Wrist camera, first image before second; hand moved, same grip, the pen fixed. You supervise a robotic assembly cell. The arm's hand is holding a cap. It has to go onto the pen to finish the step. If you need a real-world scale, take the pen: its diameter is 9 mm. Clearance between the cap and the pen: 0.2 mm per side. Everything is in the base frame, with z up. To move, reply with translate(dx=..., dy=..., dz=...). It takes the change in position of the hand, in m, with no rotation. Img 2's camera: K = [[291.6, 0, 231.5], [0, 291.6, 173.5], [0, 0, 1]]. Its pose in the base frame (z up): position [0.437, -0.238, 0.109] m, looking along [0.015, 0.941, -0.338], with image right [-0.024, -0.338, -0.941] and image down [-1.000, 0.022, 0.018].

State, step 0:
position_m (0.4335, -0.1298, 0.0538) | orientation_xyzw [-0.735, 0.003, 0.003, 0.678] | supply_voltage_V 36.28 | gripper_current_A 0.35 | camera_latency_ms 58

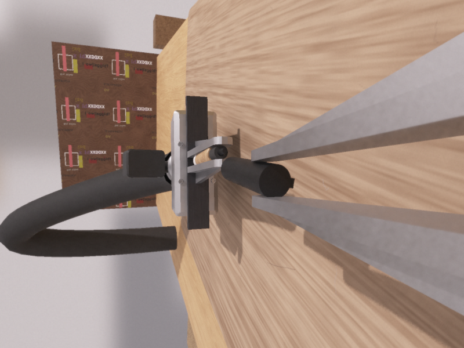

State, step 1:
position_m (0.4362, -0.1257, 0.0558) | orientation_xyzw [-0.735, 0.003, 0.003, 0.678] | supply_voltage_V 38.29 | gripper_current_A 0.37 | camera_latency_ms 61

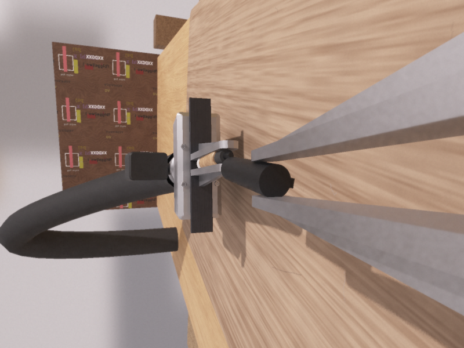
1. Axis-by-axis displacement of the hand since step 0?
(0.0027, 0.0041, 0.0020)
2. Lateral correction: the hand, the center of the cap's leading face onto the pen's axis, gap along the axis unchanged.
translate(dx=0.0076, dy=0.0000, dz=0.0003)
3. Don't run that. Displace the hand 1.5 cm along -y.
translate(dx=0.0000, dy=-0.0150, dz=0.0000)
